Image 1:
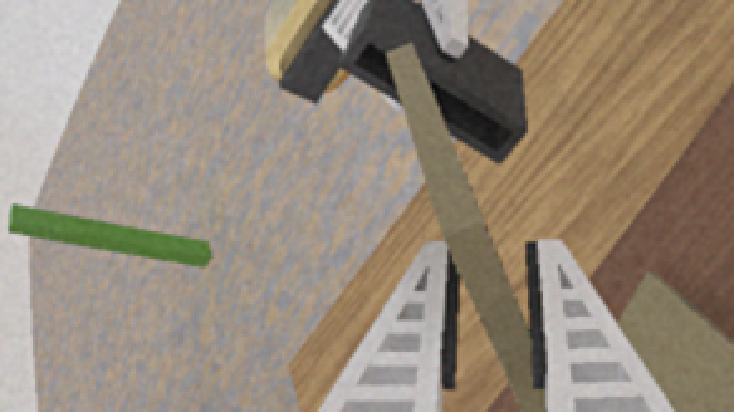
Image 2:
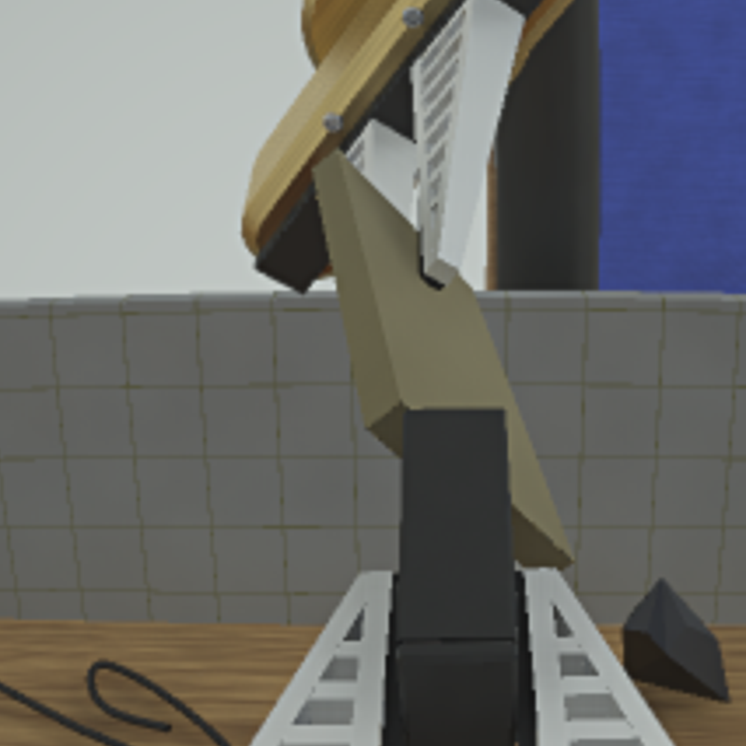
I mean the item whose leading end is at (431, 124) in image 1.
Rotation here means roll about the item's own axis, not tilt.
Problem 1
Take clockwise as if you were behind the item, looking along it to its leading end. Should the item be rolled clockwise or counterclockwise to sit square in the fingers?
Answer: Clockwise

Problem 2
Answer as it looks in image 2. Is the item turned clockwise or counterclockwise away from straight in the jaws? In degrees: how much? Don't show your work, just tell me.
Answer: Clockwise, 18 degrees

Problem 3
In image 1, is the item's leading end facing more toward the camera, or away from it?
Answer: Away
